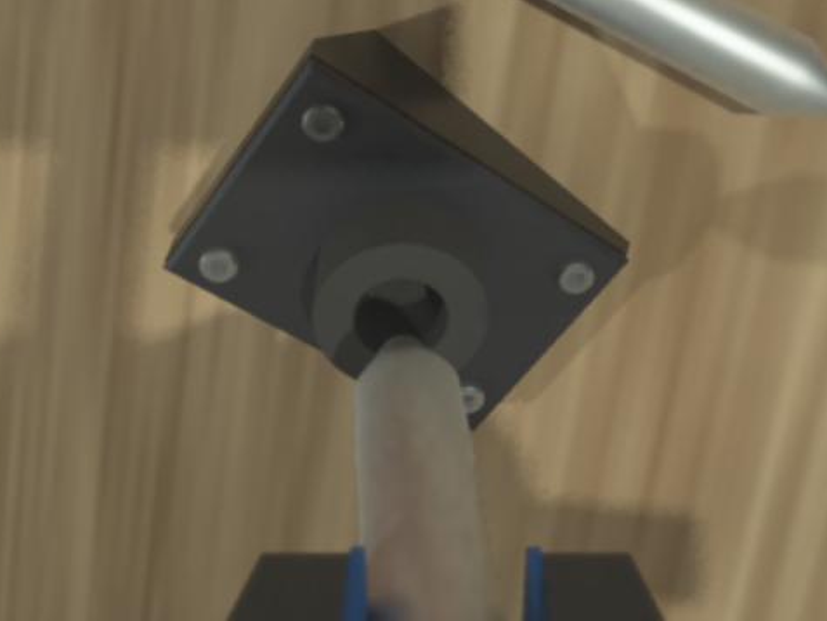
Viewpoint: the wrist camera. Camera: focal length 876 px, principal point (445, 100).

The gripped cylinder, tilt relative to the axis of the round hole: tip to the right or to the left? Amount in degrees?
3° left
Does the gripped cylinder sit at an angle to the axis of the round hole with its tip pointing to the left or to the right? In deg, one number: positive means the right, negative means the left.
-3
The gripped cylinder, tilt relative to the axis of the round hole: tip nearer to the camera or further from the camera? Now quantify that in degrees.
1° nearer
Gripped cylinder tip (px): (402, 351)
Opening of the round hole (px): (401, 319)
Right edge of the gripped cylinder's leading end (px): (421, 349)
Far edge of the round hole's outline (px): (402, 358)
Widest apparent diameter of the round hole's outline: 97 px
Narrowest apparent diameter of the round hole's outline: 79 px
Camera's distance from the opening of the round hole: 10.8 cm
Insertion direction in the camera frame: [-0.07, -0.39, 0.92]
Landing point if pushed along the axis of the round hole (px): (401, 319)
